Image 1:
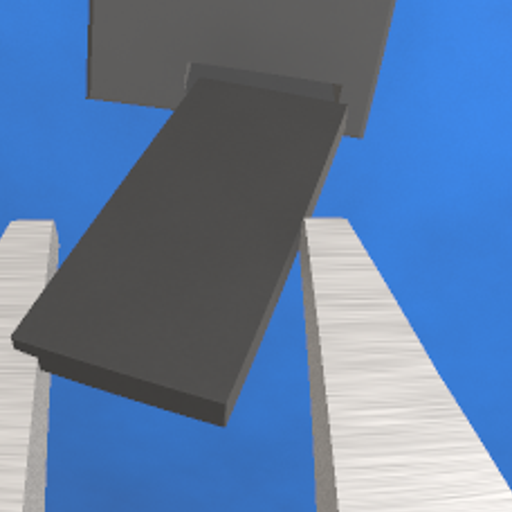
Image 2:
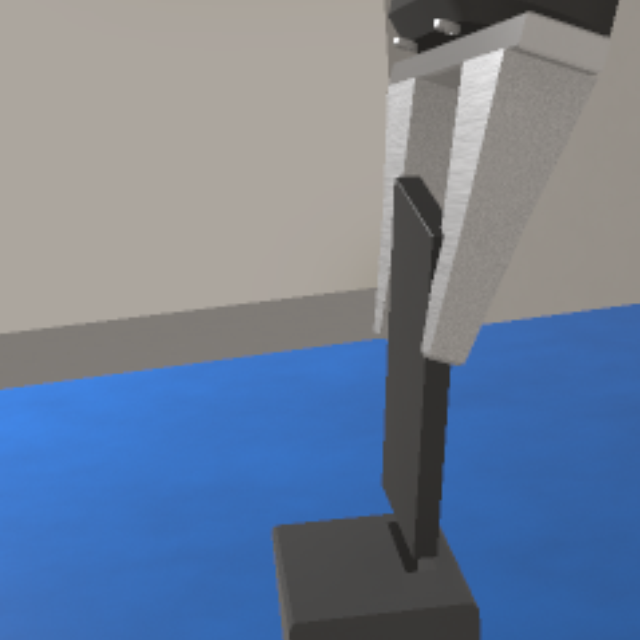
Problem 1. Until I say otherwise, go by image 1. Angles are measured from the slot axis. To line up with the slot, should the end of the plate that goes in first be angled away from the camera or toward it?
away
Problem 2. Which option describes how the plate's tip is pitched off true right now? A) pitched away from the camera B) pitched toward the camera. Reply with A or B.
B
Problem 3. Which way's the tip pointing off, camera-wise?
Toward the camera.
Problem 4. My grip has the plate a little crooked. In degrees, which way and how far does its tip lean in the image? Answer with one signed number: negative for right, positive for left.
-14°
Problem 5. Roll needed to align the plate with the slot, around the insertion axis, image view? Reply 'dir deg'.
cw 6
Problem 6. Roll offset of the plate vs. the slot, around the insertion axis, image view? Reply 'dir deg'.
ccw 6
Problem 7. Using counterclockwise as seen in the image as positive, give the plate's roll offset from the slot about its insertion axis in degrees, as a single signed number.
6
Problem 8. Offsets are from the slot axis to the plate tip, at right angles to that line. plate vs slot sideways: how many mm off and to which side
2.0 mm, right
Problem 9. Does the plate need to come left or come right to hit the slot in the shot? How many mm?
Left, 2.0 mm
